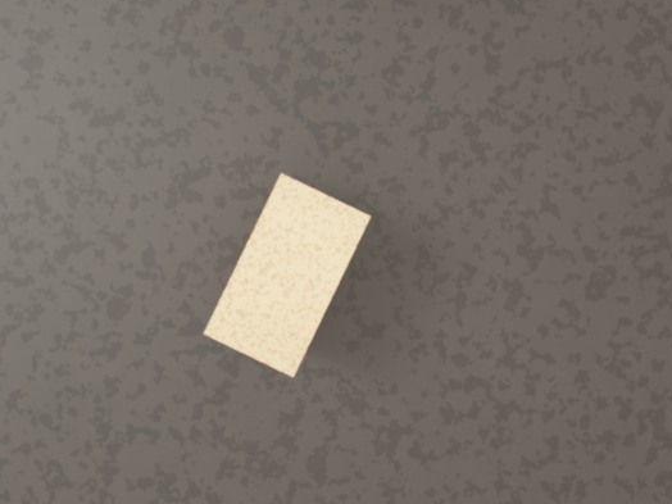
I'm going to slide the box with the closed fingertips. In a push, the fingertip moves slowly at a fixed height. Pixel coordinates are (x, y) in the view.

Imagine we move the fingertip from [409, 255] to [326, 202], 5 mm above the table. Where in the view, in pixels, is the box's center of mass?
[290, 270]

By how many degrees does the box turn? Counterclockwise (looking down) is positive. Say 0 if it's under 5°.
37
